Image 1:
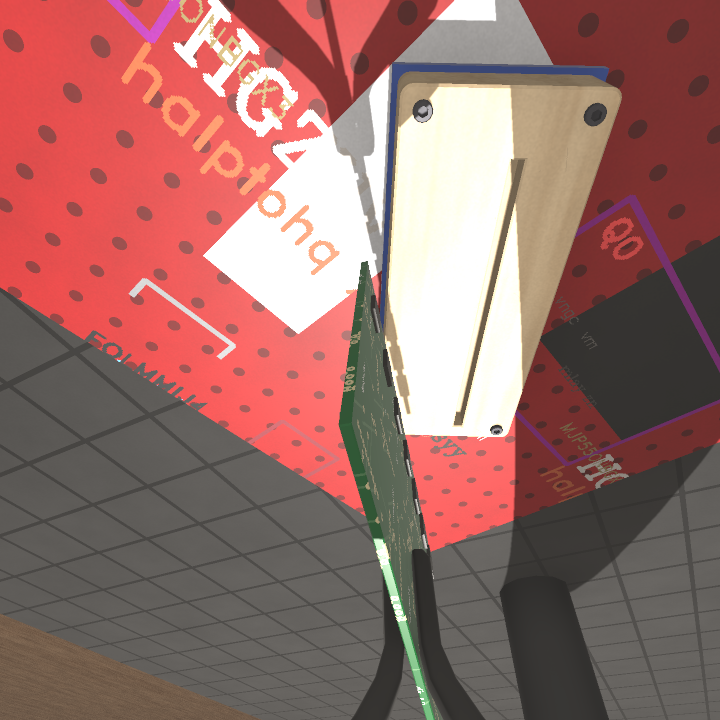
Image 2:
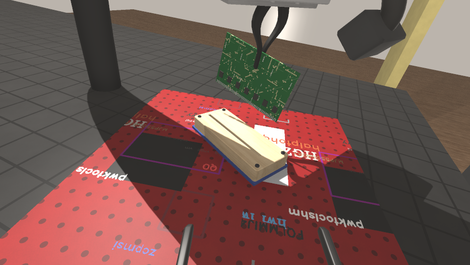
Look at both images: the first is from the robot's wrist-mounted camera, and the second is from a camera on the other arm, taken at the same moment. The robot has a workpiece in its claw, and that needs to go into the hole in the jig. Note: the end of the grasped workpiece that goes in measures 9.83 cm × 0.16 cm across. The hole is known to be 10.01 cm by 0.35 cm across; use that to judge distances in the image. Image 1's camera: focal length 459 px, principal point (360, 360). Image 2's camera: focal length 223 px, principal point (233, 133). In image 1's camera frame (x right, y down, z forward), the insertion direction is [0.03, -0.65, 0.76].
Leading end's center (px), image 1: (400, 423)
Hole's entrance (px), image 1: (481, 322)
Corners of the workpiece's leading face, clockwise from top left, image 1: (363, 271), (370, 270), (426, 533), (421, 533)
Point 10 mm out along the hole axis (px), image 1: (487, 341)
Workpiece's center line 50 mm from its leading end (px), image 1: (408, 580)
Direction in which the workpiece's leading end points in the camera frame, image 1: [0.04, -0.49, 0.87]
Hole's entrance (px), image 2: (232, 132)
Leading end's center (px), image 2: (244, 100)
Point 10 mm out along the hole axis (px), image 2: (233, 125)
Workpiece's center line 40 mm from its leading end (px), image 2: (254, 71)
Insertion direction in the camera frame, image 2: [-0.11, 0.82, 0.56]
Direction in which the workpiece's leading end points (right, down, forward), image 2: [-0.25, 0.71, 0.65]
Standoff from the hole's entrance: 31.5 mm
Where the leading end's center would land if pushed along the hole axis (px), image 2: (241, 121)
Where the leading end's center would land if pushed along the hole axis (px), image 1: (396, 354)

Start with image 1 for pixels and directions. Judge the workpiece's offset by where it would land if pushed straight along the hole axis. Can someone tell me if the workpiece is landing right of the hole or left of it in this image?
It's landing left of it.

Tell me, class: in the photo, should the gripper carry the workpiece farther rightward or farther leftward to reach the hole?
It should carry it farther rightward.

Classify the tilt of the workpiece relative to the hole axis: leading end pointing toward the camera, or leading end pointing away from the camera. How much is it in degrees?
Away, 11.3 deg

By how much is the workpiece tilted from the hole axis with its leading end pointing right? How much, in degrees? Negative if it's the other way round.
-1.6

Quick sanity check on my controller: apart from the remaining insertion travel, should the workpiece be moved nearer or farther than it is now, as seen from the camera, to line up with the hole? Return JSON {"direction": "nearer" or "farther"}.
{"direction": "nearer"}

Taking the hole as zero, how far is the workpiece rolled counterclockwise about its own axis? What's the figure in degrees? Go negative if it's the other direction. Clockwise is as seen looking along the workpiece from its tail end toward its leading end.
13.5

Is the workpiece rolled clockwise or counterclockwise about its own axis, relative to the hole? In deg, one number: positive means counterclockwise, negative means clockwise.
13.5

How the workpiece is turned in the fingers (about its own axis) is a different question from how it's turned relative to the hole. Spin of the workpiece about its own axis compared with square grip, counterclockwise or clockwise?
Counterclockwise
